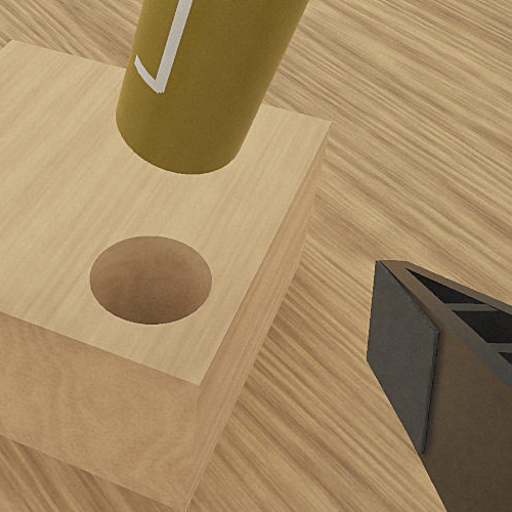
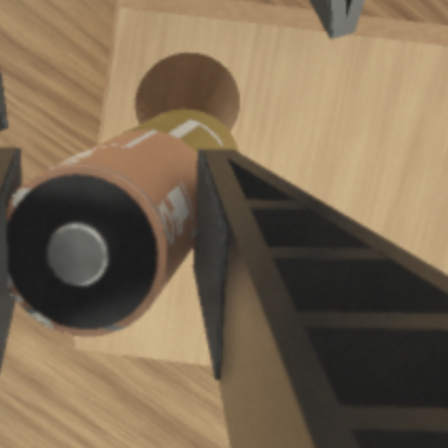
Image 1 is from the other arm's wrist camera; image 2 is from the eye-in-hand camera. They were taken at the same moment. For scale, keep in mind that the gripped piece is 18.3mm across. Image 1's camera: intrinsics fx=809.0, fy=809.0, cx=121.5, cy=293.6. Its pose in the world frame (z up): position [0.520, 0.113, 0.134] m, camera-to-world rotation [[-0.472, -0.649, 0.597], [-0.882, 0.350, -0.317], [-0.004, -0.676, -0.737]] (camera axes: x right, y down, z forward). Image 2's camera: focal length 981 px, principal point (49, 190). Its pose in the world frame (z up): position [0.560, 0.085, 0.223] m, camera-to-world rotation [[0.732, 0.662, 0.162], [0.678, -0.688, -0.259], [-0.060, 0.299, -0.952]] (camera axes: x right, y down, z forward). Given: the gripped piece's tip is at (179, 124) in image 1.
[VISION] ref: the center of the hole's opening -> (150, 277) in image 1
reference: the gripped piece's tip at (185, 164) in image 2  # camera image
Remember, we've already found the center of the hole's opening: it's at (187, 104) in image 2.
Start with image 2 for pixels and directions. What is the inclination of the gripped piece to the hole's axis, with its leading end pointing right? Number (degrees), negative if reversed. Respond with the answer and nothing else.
14
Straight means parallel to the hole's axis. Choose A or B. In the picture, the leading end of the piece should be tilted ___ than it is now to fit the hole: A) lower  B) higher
B
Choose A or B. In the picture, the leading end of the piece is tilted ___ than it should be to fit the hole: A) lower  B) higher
A
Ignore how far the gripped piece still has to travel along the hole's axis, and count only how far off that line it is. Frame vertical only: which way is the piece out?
Toward the bottom
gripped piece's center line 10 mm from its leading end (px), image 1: (198, 72)
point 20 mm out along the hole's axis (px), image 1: (153, 182)
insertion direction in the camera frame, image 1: [0.00, 0.68, 0.74]
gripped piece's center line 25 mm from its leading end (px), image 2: (155, 188)
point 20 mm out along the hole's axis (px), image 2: (196, 129)
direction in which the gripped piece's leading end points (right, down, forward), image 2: [0.30, -0.17, 0.94]
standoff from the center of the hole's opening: 27.7 mm
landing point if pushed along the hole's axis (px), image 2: (174, 124)
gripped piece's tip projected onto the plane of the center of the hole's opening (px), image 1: (171, 264)
